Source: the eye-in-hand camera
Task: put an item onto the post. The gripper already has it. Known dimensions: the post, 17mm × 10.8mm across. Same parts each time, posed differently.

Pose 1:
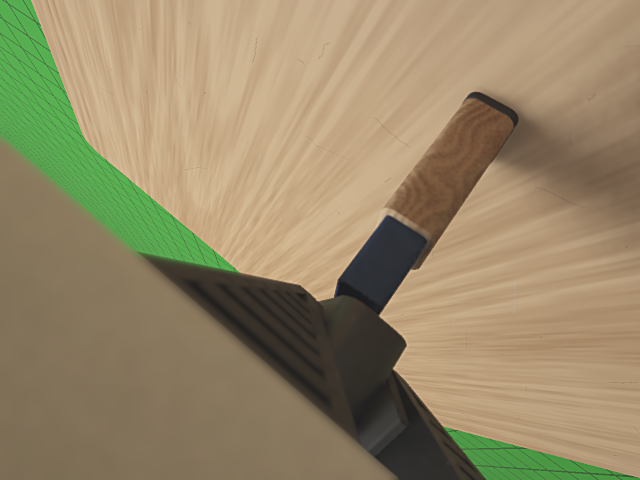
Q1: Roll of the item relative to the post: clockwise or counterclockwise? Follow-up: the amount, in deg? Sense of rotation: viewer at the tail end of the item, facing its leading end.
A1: clockwise, 21.8°

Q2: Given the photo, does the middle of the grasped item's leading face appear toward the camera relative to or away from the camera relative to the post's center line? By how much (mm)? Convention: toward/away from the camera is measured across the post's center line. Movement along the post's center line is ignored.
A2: 0 mm

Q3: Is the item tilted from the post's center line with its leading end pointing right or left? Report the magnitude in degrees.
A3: left, 1.3°

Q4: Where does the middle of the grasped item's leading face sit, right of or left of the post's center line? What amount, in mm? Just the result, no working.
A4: right, 3 mm

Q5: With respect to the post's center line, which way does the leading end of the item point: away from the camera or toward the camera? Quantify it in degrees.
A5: away, 0.5°
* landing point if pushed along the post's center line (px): (366, 312)

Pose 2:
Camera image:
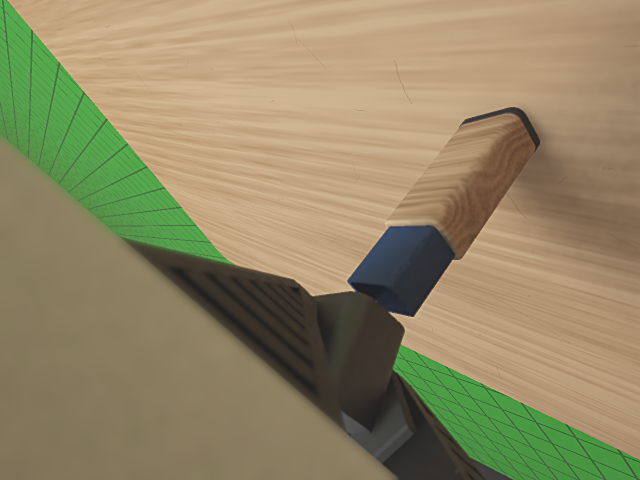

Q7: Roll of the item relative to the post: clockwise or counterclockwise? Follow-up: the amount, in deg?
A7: clockwise, 0.2°

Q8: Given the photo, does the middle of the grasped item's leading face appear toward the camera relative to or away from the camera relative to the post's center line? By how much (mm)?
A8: toward, 5 mm

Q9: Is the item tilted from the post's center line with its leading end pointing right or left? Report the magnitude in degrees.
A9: left, 13.7°

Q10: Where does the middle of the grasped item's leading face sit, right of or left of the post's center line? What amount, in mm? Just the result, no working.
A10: left, 3 mm

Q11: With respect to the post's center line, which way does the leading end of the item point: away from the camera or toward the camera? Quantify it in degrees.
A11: away, 8.1°
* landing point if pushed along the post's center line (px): (373, 283)

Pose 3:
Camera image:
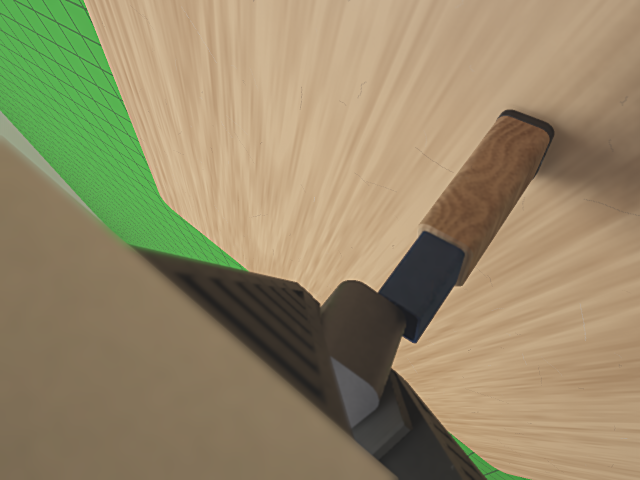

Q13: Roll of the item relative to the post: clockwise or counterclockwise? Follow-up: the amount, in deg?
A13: clockwise, 21.5°

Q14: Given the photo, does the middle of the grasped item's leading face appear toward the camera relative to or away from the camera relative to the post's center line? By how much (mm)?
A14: away, 2 mm

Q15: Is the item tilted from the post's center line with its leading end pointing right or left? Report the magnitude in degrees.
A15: left, 8.3°

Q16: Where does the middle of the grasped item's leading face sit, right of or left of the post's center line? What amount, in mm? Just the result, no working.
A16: left, 7 mm

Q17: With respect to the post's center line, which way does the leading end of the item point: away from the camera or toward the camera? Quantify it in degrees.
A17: away, 30.1°
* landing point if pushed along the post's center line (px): (370, 303)

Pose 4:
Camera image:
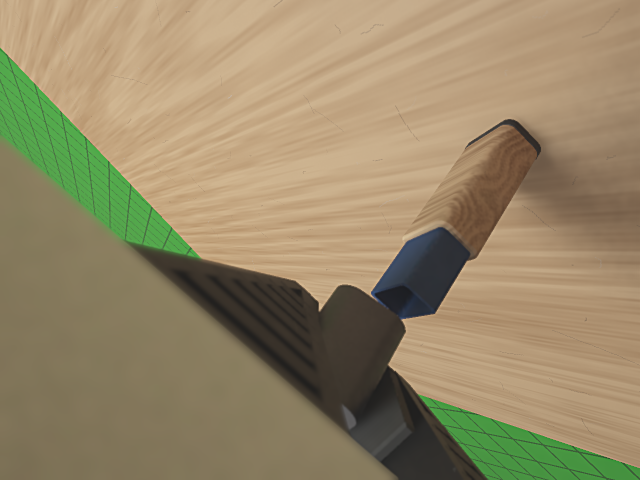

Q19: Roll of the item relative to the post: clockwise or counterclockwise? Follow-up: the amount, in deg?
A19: counterclockwise, 16.0°

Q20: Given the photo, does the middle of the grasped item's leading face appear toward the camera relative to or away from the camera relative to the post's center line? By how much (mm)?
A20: toward, 6 mm

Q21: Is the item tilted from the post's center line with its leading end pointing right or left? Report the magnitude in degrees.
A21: left, 2.2°

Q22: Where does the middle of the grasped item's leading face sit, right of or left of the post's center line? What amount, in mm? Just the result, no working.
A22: left, 5 mm

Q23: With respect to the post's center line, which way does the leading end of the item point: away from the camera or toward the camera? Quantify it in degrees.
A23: away, 10.3°
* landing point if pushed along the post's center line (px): (389, 280)

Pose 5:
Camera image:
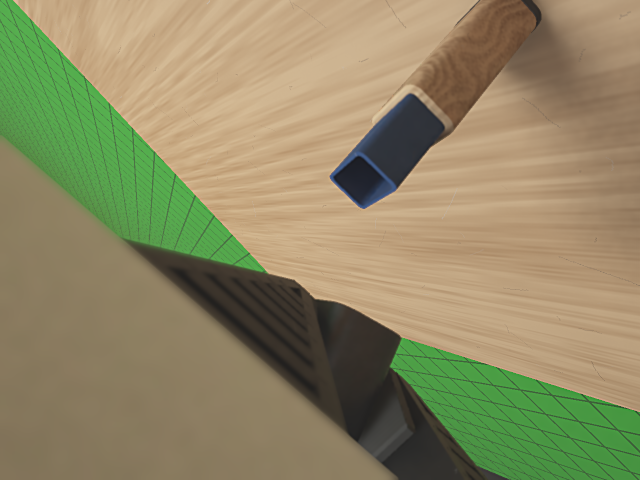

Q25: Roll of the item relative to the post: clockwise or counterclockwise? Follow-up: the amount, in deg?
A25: clockwise, 6.3°

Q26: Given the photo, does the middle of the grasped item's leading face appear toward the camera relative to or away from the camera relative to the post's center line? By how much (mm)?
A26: away, 12 mm

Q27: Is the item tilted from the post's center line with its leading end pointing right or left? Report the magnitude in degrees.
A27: left, 12.7°

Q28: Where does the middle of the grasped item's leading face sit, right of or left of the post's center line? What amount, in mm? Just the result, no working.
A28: right, 16 mm

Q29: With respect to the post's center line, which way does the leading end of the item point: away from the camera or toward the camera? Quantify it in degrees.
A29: toward, 7.4°
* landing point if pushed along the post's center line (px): (401, 247)

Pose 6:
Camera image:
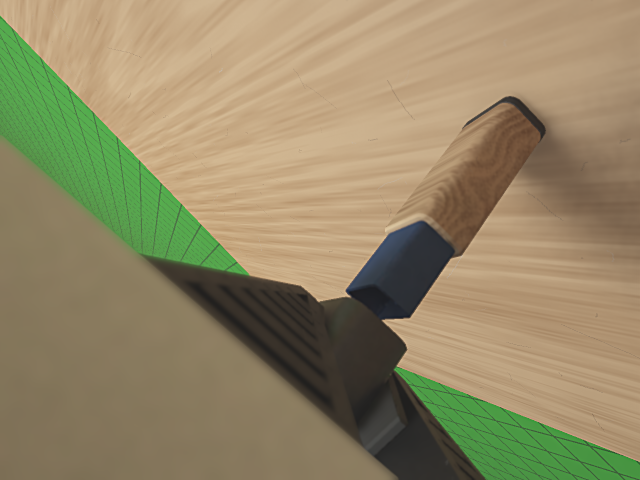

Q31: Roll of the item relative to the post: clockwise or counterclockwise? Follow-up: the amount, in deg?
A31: 0.0°

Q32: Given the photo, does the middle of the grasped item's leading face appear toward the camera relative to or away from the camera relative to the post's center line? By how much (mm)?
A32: 0 mm

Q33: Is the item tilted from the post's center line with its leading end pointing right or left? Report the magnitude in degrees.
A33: 0.0°

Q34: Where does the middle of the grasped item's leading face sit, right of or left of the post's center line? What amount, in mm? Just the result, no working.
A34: 0 mm

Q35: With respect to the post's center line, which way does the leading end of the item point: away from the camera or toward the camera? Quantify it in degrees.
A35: 0.0°
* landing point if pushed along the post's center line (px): (375, 303)

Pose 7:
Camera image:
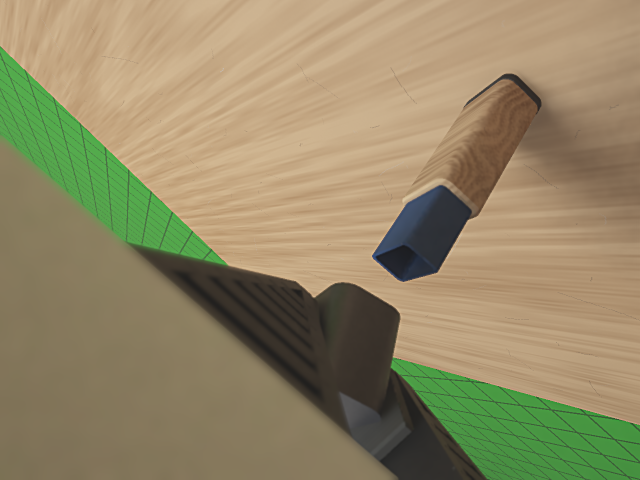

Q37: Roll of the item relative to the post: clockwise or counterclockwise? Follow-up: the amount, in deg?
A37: 0.0°

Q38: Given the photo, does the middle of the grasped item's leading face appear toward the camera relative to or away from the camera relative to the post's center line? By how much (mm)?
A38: toward, 1 mm

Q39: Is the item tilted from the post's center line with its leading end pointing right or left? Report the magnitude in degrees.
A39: left, 15.1°

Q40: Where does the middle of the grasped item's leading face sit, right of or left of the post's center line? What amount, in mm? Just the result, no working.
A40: left, 5 mm

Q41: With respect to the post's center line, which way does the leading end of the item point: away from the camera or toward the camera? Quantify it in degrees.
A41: away, 13.3°
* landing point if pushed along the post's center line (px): (388, 250)

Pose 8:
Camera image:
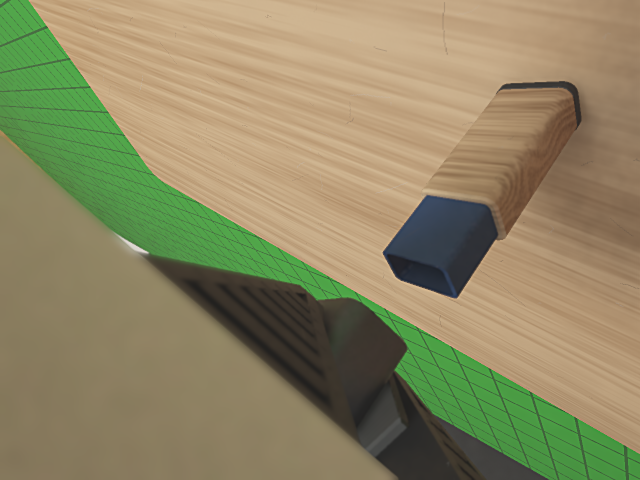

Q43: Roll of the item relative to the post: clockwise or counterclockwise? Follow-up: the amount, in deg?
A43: counterclockwise, 28.7°

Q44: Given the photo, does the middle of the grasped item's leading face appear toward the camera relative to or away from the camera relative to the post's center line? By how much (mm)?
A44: away, 3 mm

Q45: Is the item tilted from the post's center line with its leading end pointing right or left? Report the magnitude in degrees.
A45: left, 0.7°

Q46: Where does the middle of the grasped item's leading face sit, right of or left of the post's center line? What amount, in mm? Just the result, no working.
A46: left, 4 mm

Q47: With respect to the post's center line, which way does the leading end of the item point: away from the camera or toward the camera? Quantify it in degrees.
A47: away, 0.3°
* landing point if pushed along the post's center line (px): (400, 268)
